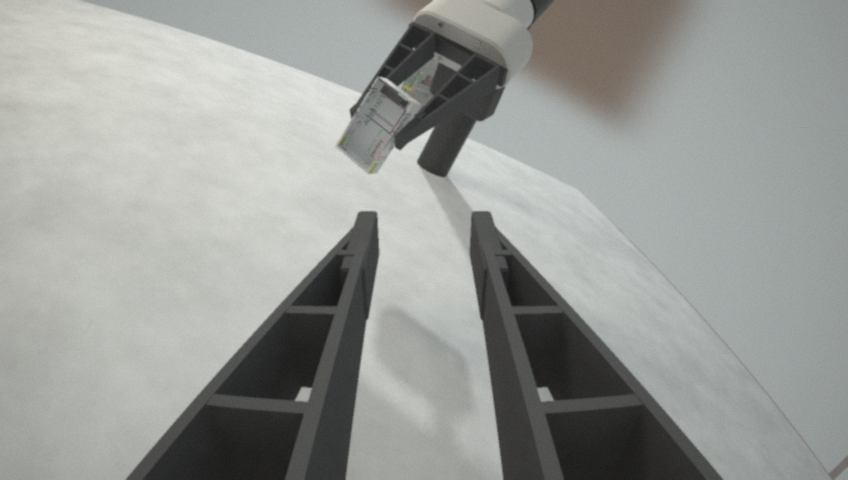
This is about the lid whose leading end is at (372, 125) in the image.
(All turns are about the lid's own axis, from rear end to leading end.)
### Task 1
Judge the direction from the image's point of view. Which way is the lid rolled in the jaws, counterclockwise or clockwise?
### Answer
clockwise

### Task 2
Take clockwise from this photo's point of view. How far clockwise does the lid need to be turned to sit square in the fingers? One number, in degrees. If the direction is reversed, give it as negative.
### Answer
-7

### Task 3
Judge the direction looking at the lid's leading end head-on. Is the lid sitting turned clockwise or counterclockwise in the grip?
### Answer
clockwise
